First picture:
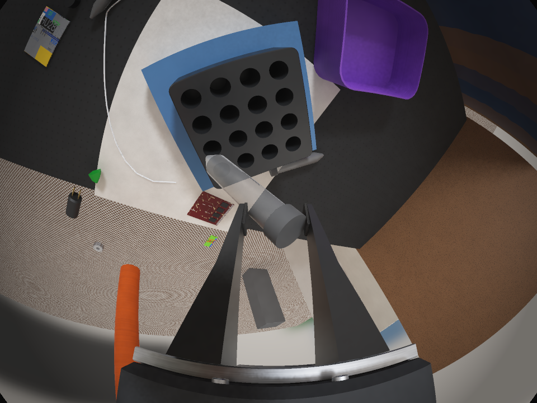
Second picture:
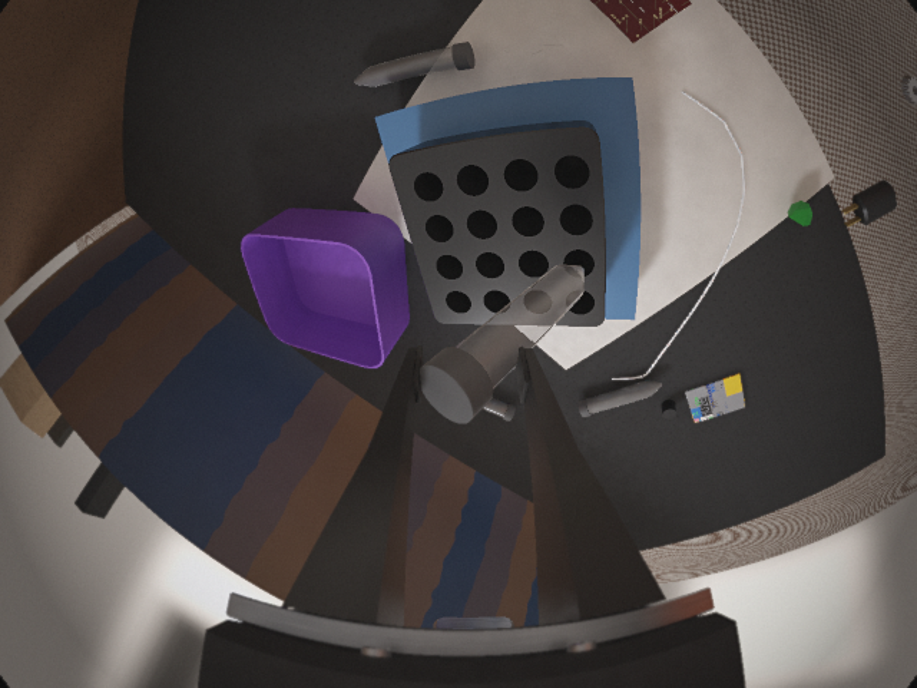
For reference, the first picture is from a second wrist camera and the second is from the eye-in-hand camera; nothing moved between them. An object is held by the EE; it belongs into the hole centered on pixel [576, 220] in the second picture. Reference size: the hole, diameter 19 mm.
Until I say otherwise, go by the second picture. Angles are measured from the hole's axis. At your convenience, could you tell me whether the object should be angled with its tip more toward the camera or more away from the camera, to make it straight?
Toward
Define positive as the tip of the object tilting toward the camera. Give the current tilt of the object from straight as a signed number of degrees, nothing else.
-3
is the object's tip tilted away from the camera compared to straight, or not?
yes
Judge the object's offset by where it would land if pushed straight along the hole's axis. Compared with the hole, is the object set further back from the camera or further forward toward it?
Further back
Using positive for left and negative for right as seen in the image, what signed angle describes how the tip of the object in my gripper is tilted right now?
-22°
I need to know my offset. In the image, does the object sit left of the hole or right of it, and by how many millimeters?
Right of it, 2.9 mm
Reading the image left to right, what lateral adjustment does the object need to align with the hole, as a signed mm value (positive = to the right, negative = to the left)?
-2.9 mm
